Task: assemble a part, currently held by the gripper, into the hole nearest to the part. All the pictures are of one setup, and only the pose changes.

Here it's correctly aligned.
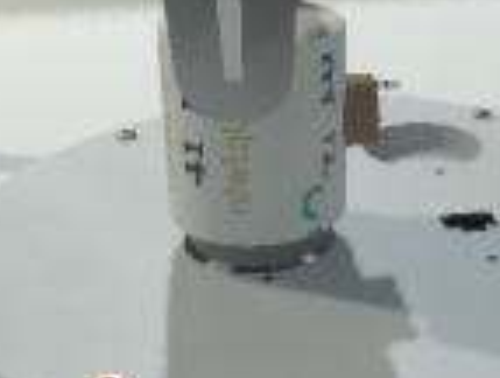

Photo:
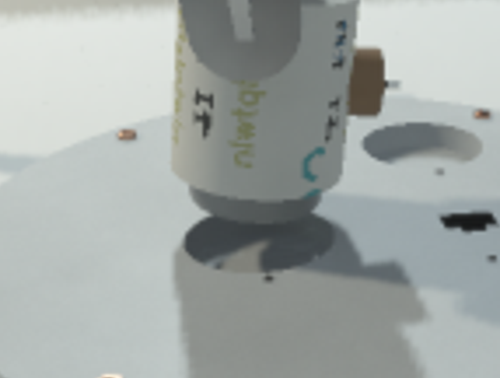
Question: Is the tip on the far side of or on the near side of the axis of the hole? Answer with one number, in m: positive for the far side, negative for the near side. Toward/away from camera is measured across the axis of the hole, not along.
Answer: 0.0085

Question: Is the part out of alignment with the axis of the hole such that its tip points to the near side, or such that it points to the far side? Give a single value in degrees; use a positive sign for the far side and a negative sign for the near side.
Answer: -1.3

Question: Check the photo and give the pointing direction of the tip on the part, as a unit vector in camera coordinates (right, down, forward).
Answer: [-0.13, 0.93, 0.33]

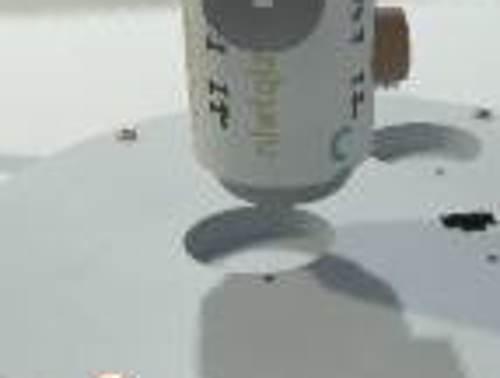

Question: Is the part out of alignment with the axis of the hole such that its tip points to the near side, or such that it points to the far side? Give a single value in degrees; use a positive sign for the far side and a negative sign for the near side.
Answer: 7.3

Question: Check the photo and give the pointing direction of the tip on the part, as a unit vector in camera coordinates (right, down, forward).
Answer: [-0.05, 0.87, 0.49]
